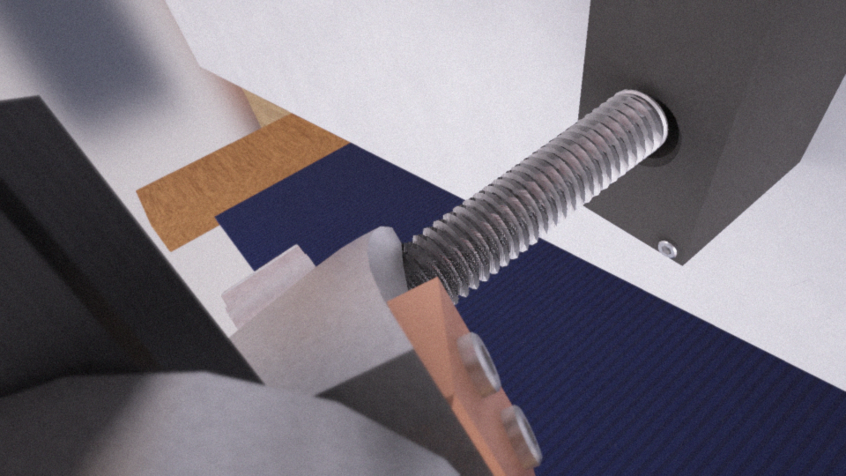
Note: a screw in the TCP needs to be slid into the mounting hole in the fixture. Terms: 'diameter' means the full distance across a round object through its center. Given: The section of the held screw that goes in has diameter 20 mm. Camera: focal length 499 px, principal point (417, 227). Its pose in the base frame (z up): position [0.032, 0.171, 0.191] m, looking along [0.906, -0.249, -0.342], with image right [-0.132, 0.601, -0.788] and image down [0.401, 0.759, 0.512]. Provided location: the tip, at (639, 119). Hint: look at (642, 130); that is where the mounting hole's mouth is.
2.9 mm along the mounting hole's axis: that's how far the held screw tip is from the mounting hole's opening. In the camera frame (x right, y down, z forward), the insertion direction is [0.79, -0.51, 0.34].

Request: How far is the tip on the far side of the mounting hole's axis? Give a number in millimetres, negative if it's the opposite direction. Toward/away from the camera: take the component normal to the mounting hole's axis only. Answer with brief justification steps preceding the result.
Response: Tip at (639, 119), mounting hole at (642, 130)
Gap along the axis ≈ 2.9 mm
Pushed straight in, it lands at (645, 115)
Its miss has a component of 12.0 px nearer to the camera
Scale that way ≈ 2.76 px/mm
Offset = 12.0 / 2.76 = 4.3 mm
So: -4.3
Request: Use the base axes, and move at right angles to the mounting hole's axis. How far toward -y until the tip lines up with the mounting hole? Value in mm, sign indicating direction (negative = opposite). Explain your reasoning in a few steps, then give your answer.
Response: Move toward the bottom of the picture ≈ 3.1 mm, along [0.17, 0.98, 0.00]
Move further from the camera ≈ 4.3 mm, along [0.98, -0.17, 0.00]
y: 3.1 × 0.98 + 4.3 × -0.17 = 2.3 mm
So: -2.3
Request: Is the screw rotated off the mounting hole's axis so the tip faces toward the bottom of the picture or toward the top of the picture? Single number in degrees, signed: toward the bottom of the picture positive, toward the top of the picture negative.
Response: -1
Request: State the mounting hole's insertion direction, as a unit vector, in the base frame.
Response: [0.00, 0.00, -1.00]
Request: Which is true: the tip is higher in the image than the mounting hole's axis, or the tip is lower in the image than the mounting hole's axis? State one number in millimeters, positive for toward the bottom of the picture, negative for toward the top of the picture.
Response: -3.1
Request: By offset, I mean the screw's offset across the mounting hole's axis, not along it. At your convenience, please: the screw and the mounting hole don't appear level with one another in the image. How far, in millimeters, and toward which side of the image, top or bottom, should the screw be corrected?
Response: Toward the bottom, 3.1 mm
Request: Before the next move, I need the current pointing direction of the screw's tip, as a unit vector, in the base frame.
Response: [-0.09, -0.01, -1.00]
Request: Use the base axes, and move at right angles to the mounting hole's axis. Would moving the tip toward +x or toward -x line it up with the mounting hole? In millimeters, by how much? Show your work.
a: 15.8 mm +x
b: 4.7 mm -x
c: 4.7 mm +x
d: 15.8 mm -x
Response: Move toward the bottom of the picture ≈ 3.1 mm, along [0.17, 0.98, 0.00]
Move further from the camera ≈ 4.3 mm, along [0.98, -0.17, 0.00]
x: 3.1 × 0.17 + 4.3 × 0.98 = 4.7 mm
So: c
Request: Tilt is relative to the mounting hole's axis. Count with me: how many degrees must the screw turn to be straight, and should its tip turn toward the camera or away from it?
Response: 5 degrees, away from the camera.
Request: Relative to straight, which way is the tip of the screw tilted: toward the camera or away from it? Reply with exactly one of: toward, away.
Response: toward
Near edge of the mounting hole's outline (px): (666, 114)
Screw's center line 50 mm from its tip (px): (508, 215)
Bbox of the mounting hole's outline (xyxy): [612, 98, 674, 161]
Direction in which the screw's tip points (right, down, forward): [0.79, -0.55, 0.26]
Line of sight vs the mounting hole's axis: 44°
